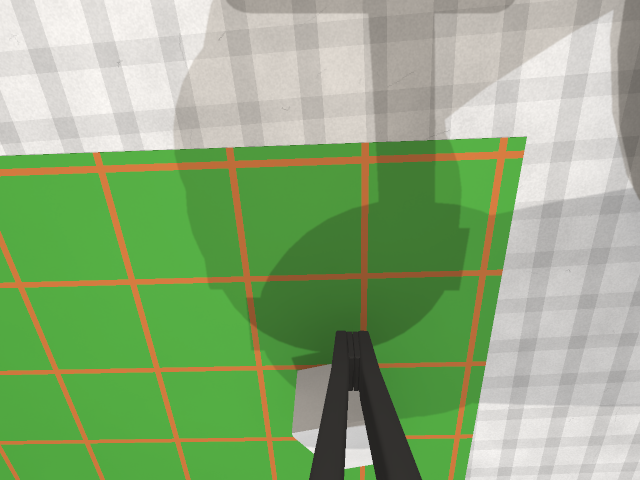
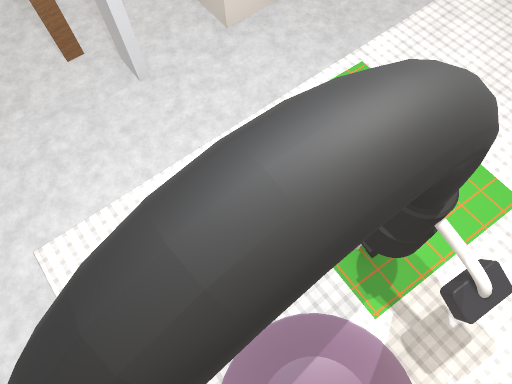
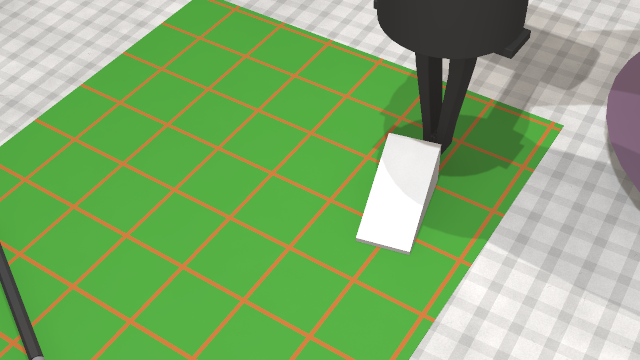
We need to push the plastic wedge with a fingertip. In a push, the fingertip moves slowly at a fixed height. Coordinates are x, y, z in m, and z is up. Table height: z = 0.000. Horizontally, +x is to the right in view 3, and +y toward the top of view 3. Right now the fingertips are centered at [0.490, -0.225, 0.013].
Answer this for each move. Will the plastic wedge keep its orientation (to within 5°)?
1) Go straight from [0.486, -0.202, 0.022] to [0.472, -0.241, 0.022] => Yes.
